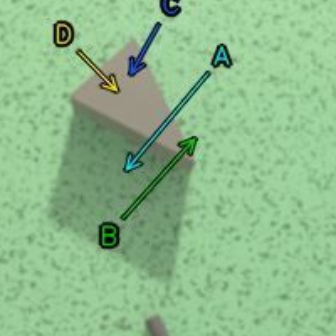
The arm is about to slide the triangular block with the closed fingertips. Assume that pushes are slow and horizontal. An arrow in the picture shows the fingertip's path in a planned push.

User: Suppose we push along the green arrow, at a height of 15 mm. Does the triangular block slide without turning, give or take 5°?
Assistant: No
